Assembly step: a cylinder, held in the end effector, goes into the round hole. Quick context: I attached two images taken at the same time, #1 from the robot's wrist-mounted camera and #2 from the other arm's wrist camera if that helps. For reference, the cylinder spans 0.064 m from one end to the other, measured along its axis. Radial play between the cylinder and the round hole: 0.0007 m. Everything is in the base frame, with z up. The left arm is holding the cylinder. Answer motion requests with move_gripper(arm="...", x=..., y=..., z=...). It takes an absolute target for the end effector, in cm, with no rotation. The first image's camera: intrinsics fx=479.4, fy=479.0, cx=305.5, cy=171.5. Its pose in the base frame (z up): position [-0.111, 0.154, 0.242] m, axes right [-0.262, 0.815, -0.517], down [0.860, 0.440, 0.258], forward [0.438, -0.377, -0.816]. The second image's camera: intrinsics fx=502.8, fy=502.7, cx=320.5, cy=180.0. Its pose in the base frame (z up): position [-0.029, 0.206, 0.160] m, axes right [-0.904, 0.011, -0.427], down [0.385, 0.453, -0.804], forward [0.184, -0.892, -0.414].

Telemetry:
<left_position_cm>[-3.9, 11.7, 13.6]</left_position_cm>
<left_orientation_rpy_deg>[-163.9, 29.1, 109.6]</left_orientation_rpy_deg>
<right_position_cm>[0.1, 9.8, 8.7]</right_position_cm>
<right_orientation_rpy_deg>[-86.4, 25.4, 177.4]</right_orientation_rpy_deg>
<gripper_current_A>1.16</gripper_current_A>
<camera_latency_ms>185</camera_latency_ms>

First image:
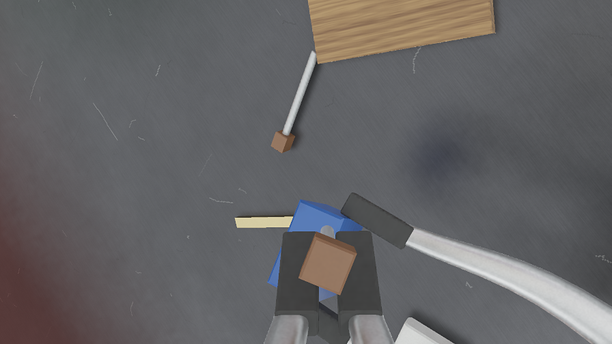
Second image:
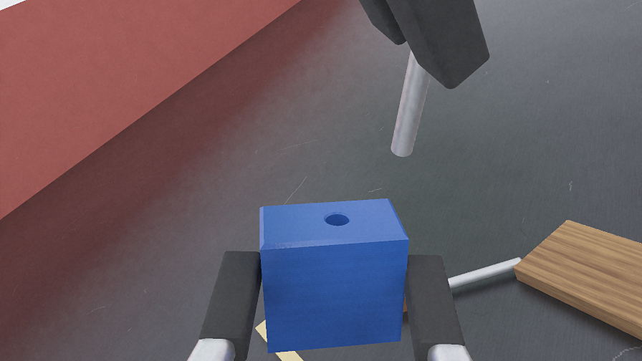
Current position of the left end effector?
[-3.9, 11.7, 13.6]

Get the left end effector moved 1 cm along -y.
move_gripper(arm="left", x=-3.9, y=10.7, z=13.6)

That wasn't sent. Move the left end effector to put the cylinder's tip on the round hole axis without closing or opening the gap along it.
move_gripper(arm="left", x=-2.7, y=10.5, z=14.1)
